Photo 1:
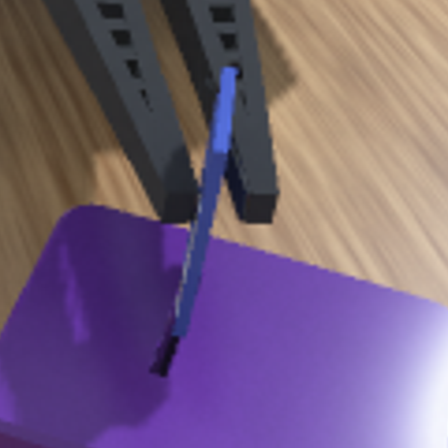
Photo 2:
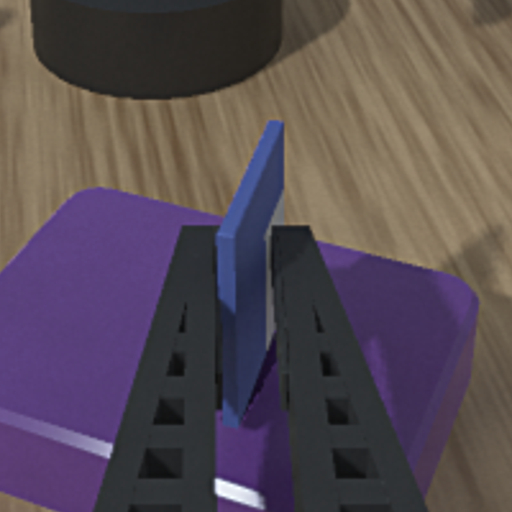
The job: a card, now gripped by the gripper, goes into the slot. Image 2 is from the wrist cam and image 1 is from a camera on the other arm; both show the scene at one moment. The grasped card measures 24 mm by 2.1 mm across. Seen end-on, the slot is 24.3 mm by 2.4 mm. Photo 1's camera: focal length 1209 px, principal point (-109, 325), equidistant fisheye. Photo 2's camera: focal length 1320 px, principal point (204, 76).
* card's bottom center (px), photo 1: (186, 287)
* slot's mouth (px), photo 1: (177, 320)
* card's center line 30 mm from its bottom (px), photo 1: (223, 119)
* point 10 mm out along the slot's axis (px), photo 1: (189, 270)
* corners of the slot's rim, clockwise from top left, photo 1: (187, 268), (202, 273), (166, 376), (150, 371)
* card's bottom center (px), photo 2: (254, 362)
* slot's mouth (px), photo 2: (264, 363)
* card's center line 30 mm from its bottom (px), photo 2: (252, 187)
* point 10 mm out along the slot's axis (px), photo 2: (265, 307)
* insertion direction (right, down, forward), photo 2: [0.01, 0.87, 0.50]
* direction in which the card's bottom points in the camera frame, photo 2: [0.03, 0.84, 0.54]
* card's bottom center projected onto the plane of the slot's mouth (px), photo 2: (254, 381)
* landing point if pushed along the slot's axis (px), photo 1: (182, 303)
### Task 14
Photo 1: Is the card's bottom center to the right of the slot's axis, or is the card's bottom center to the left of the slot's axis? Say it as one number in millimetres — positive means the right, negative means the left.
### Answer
0
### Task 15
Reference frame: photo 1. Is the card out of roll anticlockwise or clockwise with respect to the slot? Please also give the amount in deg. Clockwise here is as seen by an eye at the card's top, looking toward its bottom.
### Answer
anticlockwise, 7°
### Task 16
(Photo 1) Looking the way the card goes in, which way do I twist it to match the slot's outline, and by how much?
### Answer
Clockwise, 7°
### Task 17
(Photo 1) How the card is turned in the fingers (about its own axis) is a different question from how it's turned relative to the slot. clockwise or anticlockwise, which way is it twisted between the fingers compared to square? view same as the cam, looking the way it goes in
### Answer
clockwise
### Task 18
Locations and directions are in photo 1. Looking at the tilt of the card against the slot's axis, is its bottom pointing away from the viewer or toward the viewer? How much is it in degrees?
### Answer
toward, 3°
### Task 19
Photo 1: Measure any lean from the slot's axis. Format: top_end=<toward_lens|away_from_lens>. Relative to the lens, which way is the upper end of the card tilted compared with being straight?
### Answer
top_end=away_from_lens
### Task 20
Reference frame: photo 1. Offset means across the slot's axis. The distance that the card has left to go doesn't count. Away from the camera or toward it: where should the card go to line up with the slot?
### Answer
Toward it
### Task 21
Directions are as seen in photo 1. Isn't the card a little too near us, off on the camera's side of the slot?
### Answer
No
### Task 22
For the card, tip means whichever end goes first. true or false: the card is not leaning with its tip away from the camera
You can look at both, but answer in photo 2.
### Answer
false
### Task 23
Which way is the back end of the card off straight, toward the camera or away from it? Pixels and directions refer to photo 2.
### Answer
Toward the camera, by 3°.
